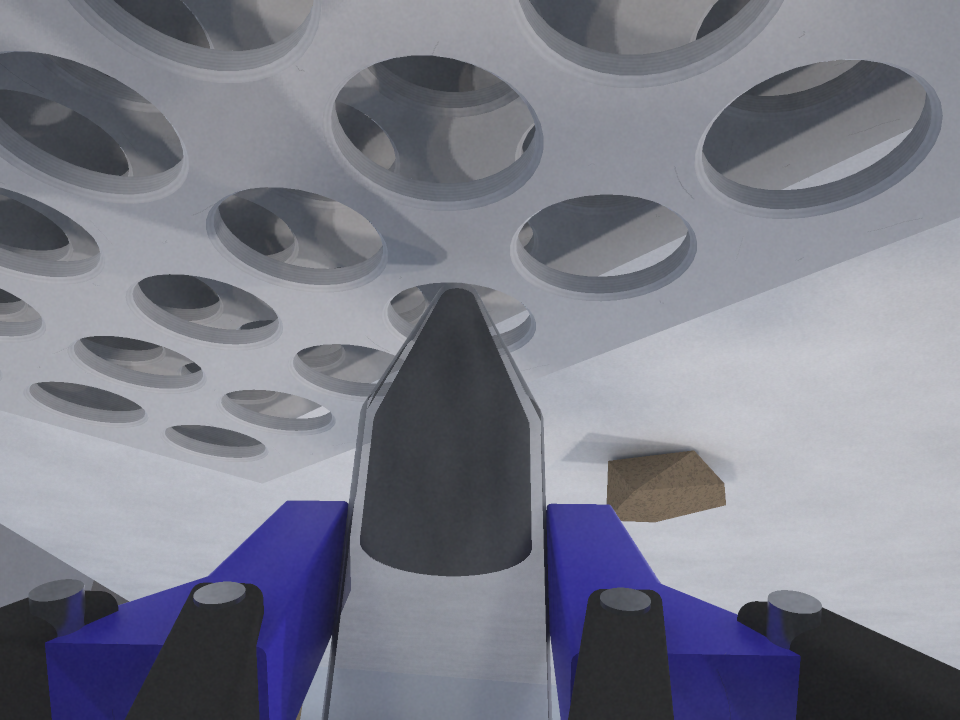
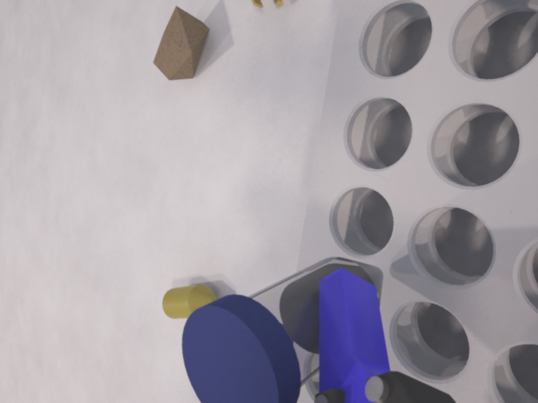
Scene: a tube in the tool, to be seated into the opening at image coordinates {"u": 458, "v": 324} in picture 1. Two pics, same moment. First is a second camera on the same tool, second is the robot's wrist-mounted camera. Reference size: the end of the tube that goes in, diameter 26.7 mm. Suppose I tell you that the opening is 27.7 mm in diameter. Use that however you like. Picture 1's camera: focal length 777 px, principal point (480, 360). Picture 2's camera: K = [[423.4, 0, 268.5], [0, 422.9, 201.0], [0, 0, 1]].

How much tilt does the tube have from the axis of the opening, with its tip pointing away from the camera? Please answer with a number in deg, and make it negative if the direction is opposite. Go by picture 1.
8
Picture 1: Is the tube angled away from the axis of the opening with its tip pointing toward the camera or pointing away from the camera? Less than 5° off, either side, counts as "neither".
Away
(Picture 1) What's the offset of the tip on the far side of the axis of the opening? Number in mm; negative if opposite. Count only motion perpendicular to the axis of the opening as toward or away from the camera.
-21.4
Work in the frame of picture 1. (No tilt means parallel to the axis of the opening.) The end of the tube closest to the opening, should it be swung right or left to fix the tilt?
It should be swung right.
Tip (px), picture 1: (458, 295)
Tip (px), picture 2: (375, 274)
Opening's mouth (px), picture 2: (360, 221)
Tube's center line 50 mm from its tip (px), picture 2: (295, 326)
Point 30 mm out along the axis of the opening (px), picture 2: (315, 226)
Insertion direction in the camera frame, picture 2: [0.68, -0.03, 0.74]
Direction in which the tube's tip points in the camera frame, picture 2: [0.64, -0.17, 0.75]
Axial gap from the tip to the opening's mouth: 6.6 mm
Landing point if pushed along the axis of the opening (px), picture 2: (383, 271)
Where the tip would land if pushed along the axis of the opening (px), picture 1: (461, 261)
